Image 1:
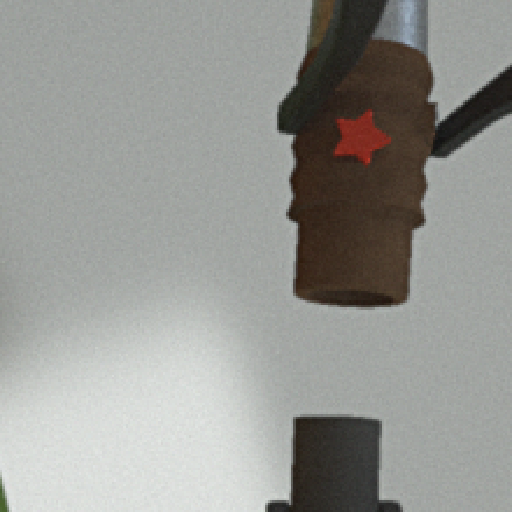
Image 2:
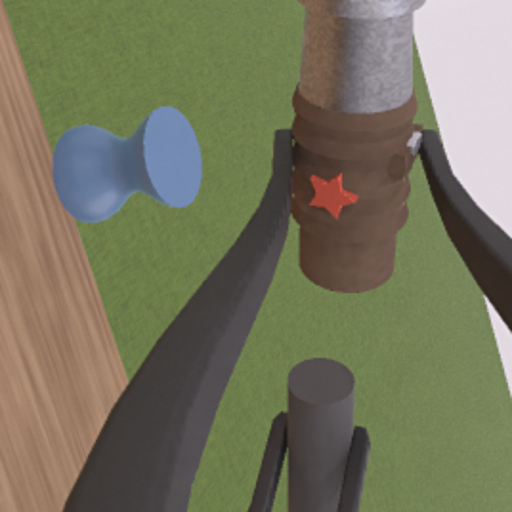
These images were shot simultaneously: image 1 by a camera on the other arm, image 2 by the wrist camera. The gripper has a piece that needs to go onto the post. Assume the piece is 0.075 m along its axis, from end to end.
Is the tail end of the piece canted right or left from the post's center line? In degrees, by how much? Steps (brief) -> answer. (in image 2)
Leading end at x=346, y=263
30 mm back along its center line: x=353, y=124
If it were straight, that would be at x=350, y=120
The difference has a component of 2.4 px right
At about 5.7 px/mm, that's 2.4 / 5.7 = 0.4 mm
Its tail end leans asin(0.4 / 30) = 1° that way, so its leading end points left
Final answer: 1° right

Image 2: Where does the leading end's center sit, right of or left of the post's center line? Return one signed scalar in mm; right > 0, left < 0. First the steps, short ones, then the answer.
Leading end at x=346, y=263, post at x=321, y=380
Gap along the axis ≈ 20.3 mm
Pushed straight on, it lands at x=343, y=350
Its miss has a component of 21.6 px right
Scale that way ≈ 5.16 px/mm
Offset = 21.6 / 5.16 = 4.2 mm
Final answer: 4.2

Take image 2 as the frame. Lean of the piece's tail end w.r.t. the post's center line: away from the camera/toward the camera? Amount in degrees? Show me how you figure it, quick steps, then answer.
If it were straight, the piece would be seen about 56° from end-on
It's seen about 53° from end-on
Its tail end leans 56 - 53 = 3° toward the camera, so its leading end points away from the camera
Final answer: 3° toward

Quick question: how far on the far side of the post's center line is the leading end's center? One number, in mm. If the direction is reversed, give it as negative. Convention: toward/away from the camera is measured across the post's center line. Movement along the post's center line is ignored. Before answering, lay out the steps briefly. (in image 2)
Image 2: leading end at x=346, y=263, post at x=321, y=380
Image 1: leading end at x=350, y=297, post at x=337, y=420
Let g be the gap along the axis, d the offset away from image 2's camera, and s the offset to the right in image 2
s ≈ 4.2 mm
In image 2 it looks 21.2 mm out along the axis: 0.75 g + 0.66 d - 0.01 s = 21.2
In image 1 it looks 19.2 mm out along the axis: 0.99 g - 0.1 d - 0.03 s = 19.2
Solving: g = 20.4 mm, d = 9.0 mm
Final answer: 9.0
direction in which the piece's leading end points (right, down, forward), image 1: [-0.07, 1.00, -0.04]
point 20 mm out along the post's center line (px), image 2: x=322, y=292
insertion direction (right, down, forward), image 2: [0.00, 0.93, 0.38]
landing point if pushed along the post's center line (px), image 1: x=345, y=427
